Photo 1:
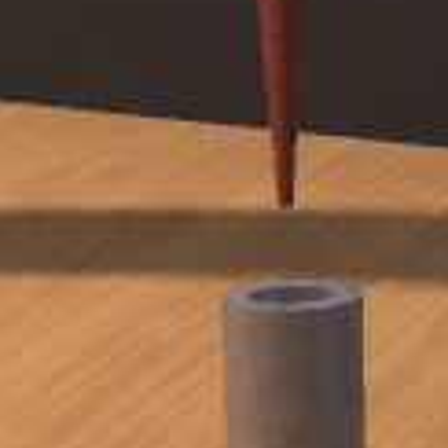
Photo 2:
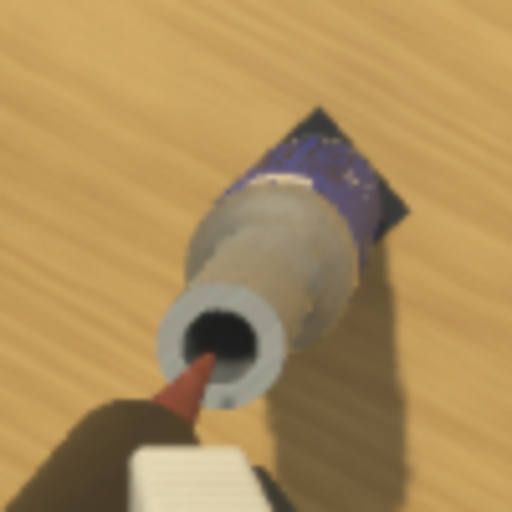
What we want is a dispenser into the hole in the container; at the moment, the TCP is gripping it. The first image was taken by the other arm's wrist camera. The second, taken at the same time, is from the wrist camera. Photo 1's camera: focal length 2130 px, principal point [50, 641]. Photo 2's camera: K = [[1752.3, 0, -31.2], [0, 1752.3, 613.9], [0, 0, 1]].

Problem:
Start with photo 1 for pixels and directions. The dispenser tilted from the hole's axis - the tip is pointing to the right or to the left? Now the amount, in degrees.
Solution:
0°
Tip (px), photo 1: [285, 205]
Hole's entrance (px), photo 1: [291, 294]
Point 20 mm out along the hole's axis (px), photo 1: [287, 112]
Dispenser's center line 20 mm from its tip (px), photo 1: [281, 17]
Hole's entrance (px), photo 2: [219, 347]
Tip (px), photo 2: [208, 360]
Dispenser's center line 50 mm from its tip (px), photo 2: [129, 477]
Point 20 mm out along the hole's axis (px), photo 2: [196, 383]
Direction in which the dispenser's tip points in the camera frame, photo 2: [0.27, -0.35, 0.90]
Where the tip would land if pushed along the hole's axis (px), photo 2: [219, 343]
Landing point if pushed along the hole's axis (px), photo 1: [287, 295]
